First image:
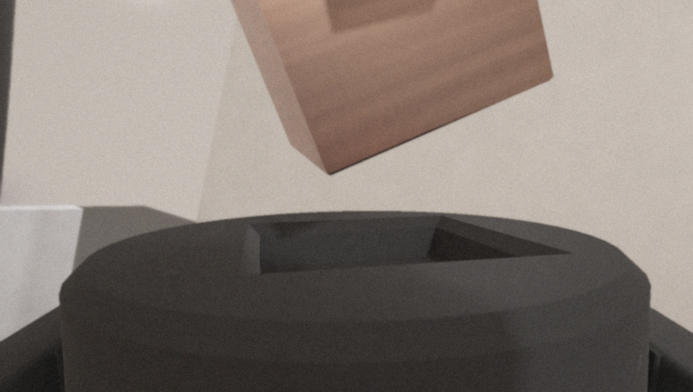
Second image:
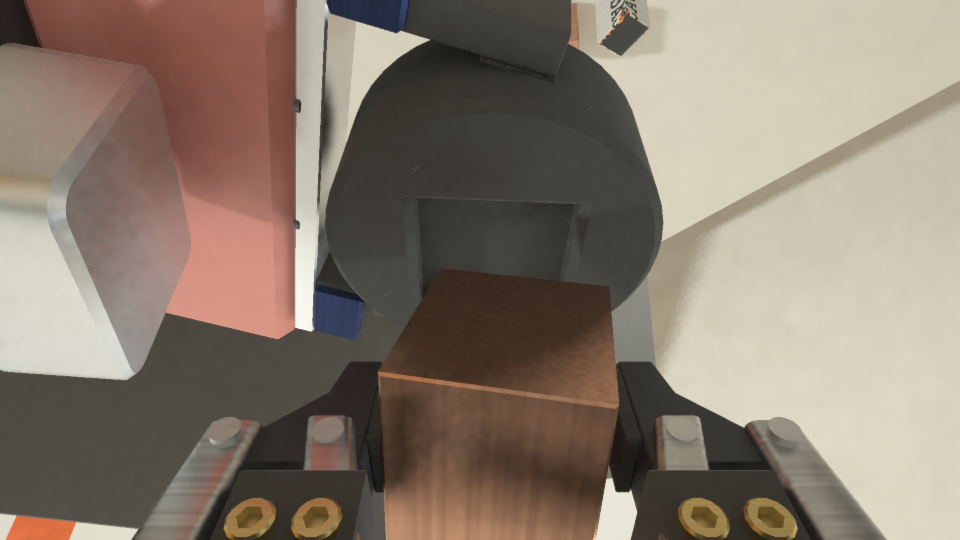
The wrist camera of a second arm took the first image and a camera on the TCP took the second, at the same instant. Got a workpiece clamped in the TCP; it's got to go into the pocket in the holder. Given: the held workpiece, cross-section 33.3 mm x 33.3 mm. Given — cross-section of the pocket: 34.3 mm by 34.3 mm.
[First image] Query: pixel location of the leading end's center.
[398, 119]
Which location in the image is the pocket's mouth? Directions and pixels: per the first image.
[374, 235]
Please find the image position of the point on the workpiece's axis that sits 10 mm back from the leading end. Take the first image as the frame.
[378, 59]
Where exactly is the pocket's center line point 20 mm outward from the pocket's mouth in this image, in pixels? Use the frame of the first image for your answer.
[372, 101]
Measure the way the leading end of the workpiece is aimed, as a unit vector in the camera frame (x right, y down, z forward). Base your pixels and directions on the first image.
[0.35, 0.89, 0.30]
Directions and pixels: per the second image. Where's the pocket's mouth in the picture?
[492, 266]
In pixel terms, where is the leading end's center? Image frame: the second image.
[517, 348]
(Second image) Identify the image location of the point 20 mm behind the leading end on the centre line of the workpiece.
[505, 407]
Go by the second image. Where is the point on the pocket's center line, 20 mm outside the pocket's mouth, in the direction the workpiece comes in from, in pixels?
[491, 337]
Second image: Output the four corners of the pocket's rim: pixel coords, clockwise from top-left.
[411, 203], [581, 210], [558, 317], [420, 311]
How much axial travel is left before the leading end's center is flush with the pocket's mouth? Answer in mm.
18.0 mm
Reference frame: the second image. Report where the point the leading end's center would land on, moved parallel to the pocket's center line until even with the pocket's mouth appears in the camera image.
[516, 284]
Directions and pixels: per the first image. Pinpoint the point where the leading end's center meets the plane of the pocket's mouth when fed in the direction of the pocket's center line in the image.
[399, 227]
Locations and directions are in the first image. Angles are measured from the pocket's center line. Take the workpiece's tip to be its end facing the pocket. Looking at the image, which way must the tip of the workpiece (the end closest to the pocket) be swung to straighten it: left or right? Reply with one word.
left
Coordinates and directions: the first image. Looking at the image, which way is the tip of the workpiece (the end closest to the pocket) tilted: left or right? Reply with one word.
right
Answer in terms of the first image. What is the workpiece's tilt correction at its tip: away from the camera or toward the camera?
The tip needs 16° toward the camera.
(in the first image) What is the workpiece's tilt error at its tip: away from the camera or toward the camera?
The tip is off by 16° away from the camera.
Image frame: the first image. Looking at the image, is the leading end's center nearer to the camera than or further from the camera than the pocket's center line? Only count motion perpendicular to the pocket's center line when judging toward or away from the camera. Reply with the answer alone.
Further
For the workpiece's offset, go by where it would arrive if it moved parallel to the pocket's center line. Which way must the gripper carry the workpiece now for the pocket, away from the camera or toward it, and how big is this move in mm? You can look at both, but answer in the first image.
Toward the camera, 7.2 mm.
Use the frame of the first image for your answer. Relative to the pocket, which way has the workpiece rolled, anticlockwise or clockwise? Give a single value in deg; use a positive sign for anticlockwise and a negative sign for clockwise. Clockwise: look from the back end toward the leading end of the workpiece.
2
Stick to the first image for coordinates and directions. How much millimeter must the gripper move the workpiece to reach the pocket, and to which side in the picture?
4.0 mm to the left
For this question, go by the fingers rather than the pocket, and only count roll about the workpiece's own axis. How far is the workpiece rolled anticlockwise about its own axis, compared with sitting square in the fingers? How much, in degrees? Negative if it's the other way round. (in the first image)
-2
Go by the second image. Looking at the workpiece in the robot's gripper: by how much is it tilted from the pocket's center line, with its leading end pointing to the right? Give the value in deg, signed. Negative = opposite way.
8
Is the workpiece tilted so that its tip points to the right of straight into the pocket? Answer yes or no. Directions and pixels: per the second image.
yes
